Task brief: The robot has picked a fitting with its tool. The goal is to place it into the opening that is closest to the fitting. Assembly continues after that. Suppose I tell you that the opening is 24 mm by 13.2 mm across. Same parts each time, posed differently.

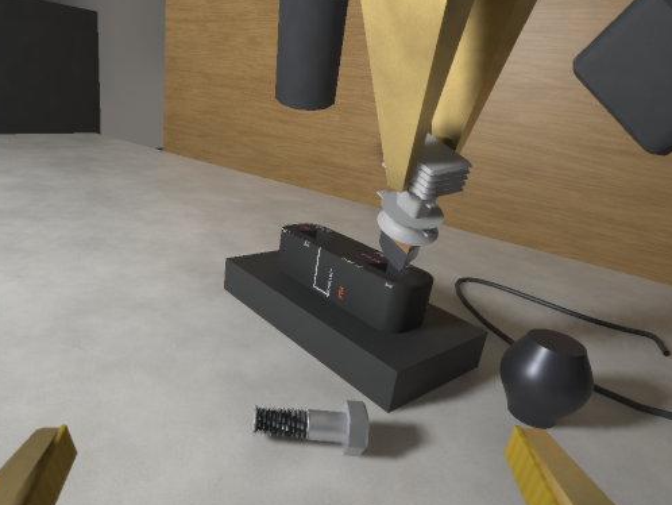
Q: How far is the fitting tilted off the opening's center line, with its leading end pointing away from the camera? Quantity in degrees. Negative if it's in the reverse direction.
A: +20
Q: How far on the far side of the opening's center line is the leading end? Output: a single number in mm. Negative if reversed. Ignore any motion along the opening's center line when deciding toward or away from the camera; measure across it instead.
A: -14
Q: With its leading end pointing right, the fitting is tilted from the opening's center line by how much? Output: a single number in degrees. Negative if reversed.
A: -3
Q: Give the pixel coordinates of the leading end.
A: [396, 262]

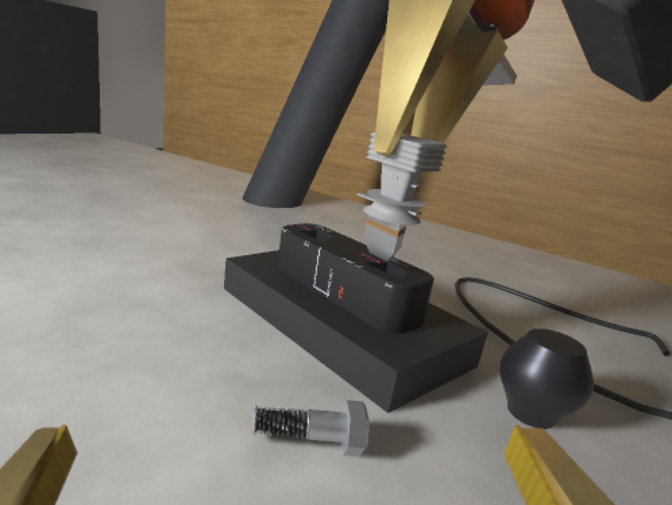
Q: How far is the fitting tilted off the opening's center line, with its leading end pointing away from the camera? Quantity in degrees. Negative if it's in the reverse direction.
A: +2
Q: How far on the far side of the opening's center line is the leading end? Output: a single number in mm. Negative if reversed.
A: -2
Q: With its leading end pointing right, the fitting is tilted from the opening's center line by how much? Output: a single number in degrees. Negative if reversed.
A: -1
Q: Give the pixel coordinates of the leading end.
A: [382, 256]

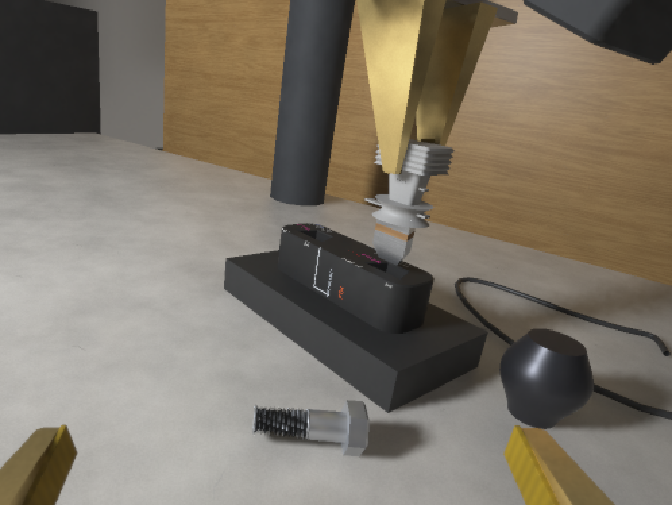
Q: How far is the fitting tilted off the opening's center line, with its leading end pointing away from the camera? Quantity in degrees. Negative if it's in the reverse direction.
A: 0
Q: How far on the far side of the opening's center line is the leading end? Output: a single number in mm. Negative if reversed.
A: 0
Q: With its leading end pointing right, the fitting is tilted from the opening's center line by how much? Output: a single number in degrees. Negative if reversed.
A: 0
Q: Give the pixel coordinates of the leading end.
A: [391, 260]

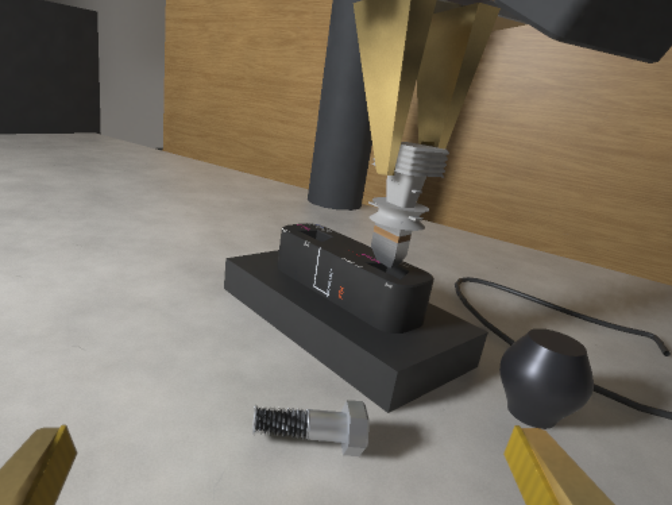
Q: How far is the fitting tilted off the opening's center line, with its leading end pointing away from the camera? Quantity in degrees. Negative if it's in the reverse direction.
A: -2
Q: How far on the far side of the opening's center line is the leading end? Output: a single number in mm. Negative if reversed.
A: -4
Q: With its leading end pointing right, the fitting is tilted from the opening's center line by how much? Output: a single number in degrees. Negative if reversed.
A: 0
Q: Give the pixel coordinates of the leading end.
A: [388, 264]

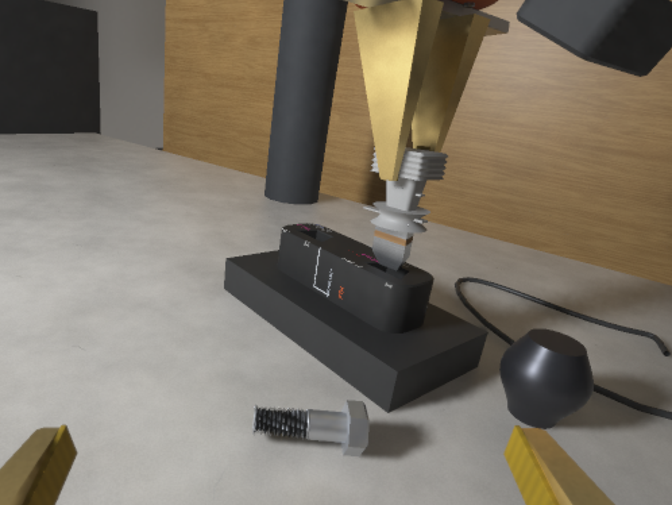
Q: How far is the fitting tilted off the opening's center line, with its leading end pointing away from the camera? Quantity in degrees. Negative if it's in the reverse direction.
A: -2
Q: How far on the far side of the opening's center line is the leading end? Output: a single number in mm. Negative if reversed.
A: +2
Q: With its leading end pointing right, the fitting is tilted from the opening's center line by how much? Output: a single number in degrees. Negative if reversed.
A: +2
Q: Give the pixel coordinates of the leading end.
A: [391, 266]

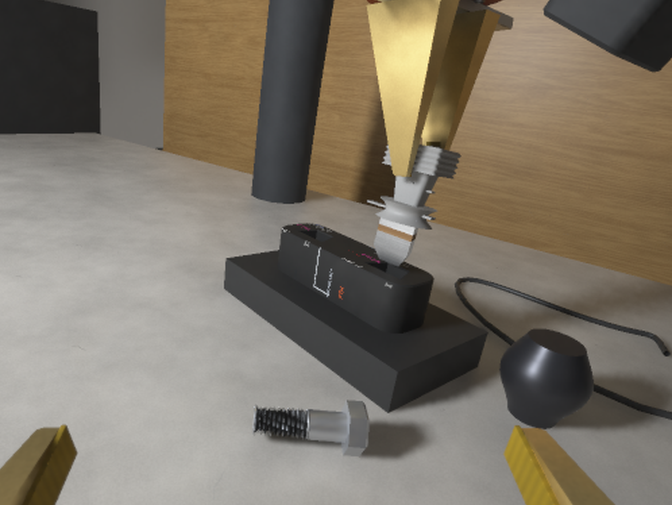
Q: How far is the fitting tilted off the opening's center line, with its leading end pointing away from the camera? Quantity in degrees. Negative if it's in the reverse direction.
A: -6
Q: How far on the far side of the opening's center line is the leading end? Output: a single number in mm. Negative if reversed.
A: 0
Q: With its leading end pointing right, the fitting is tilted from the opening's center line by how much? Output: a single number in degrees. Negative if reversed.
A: -4
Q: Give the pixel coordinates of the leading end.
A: [391, 262]

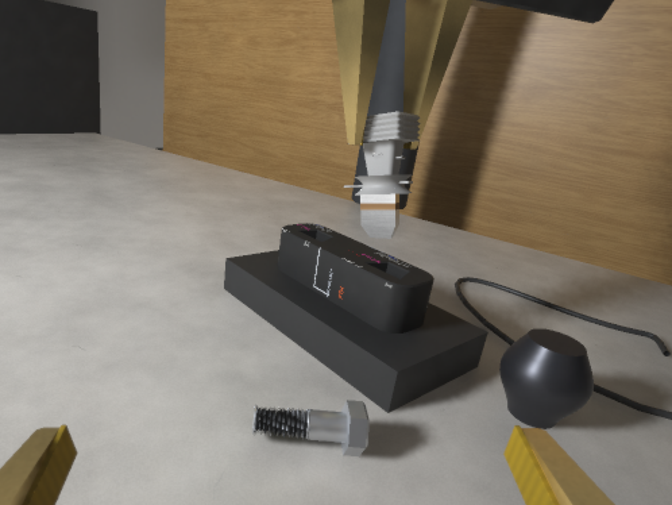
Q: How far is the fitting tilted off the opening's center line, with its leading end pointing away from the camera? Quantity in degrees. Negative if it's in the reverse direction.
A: -10
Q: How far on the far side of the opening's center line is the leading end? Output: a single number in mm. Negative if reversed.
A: +1
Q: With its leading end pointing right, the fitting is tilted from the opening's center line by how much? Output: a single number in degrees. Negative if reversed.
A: +11
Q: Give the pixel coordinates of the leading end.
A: [383, 237]

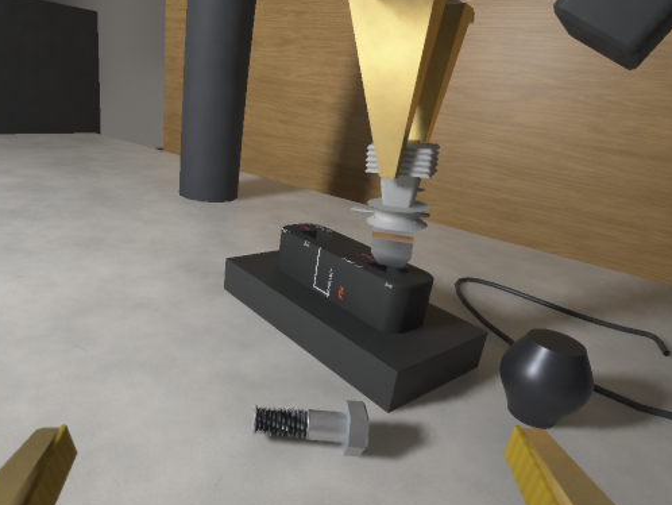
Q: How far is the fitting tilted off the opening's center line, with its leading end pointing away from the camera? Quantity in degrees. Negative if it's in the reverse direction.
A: +3
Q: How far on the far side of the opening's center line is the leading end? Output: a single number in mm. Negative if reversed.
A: -3
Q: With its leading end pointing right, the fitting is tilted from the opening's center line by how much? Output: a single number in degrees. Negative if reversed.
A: +5
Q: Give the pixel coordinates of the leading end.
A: [392, 263]
